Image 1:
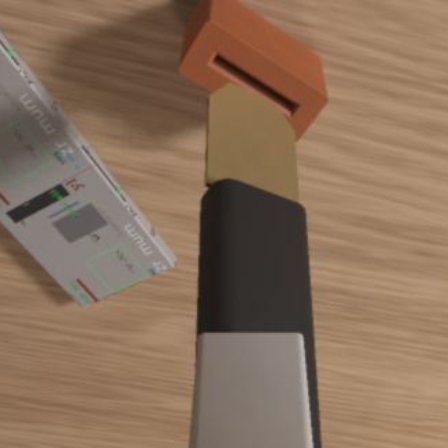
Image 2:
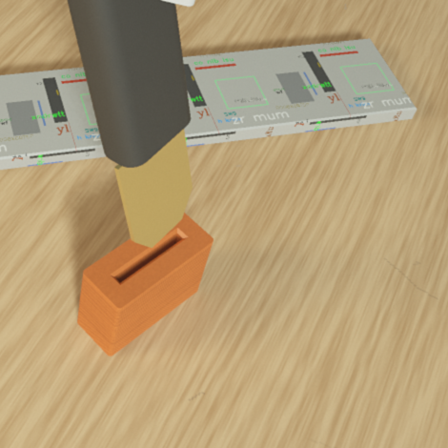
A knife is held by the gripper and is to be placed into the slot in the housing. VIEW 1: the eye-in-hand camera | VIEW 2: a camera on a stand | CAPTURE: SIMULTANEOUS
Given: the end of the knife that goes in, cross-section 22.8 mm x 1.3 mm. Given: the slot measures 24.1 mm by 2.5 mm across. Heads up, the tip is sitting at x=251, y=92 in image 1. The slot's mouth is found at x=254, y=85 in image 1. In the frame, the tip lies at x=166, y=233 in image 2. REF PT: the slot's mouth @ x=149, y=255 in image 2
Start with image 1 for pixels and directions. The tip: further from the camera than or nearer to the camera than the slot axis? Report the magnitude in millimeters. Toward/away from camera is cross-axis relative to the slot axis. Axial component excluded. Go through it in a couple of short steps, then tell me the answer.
Image 1: tip at x=251, y=92, slot at x=254, y=85
Image 2: tip at x=166, y=233, slot at x=149, y=255
Let g be the gap along the axis, d the offset away from image 1's camera, and s the offset to the right in image 1
s ≈ -0.8 mm
In image 1 it looks 1.7 mm out along the axis: 0.41 g + 0.91 d = 1.7
In image 2 it looks 6.8 mm out along the axis: 0.59 g + 0.03 d - 0.81 s = 6.8
Solving: g = 10.6 mm, d = -2.9 mm
=> Nearer, 2.9 mm
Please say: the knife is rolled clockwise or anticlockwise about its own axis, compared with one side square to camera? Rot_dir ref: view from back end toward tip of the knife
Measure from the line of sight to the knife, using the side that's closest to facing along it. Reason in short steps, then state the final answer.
Across its tip, its midline runs from x=229, y=83 to x=273, y=102
Square to the camera, that would run from x=226, y=93 to x=276, y=92
So it's rolled about 29° clockwise
=> Clockwise
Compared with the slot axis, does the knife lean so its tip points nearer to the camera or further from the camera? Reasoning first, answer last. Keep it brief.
Tip at x=251, y=92
50 mm back along its center line: x=254, y=258
If it were straight, that would be at x=252, y=208
The difference has a component of 54.9 px further from the camera
At about 4.16 px/mm, that's 54.9 / 4.16 = 13.2 mm
Its back end leans asin(13.2 / 50) = 15° that way, so its tip points nearer to the camera
=> Nearer
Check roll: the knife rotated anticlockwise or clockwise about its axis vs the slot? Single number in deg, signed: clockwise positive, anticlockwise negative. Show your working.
Across its tip, its midline runs from x=229, y=83 to x=273, y=102
Matched to the slot, that would run from x=230, y=81 to x=272, y=103
So it's rolled about 5° anticlockwise
=> -5
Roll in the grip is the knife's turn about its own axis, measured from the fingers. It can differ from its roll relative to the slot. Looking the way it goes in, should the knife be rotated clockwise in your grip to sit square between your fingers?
No
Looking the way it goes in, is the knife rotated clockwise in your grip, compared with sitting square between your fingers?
Yes
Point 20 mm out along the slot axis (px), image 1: x=255, y=122
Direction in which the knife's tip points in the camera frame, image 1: [-0.01, -0.85, 0.53]
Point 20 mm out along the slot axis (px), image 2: x=160, y=210
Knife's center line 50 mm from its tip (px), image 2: x=139, y=90
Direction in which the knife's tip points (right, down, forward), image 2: [0.18, 0.68, 0.71]
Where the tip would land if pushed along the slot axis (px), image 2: x=160, y=255
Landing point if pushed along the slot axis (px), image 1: x=251, y=74
